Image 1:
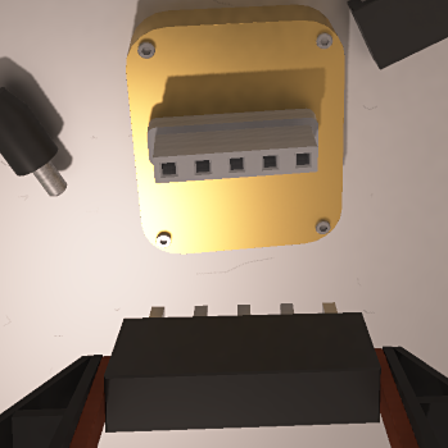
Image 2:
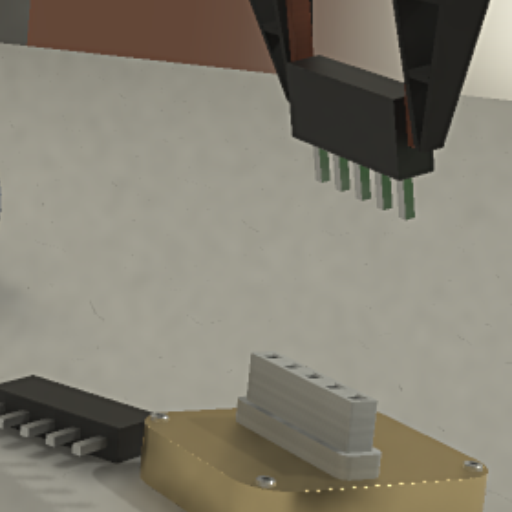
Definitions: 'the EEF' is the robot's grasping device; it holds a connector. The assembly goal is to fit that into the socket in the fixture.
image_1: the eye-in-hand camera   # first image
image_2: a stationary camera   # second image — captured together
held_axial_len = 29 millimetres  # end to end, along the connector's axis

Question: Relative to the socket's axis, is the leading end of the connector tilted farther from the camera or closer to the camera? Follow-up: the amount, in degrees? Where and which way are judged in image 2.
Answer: farther, 11 degrees

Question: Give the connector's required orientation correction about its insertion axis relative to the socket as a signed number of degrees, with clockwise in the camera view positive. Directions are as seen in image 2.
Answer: -2°

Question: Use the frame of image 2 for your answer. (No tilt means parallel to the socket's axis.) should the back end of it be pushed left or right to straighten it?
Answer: right

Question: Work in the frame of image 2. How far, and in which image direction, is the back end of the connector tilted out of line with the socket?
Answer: 9° to the left

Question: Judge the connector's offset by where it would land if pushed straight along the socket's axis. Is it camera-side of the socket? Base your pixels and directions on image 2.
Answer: No.

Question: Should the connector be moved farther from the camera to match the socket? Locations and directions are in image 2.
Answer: No
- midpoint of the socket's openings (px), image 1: (236, 164)
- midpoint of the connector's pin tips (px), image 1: (244, 310)
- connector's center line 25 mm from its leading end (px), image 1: (244, 385)
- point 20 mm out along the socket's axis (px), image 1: (242, 211)
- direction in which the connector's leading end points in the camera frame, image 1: [-0.07, -0.13, 0.99]
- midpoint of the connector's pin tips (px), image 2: (363, 198)
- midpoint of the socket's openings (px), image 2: (311, 375)
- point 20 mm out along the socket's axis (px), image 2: (320, 290)
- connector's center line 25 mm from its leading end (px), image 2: (355, 93)
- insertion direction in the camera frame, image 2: [-0.06, 0.99, 0.15]
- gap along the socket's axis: 41.7 mm
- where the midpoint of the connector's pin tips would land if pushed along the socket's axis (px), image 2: (343, 375)
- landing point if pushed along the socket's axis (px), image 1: (232, 193)

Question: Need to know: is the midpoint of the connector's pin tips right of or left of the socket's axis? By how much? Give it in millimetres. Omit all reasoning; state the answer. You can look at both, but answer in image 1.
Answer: left, 1.7 mm

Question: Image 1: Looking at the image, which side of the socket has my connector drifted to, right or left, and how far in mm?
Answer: Left, 1.7 mm
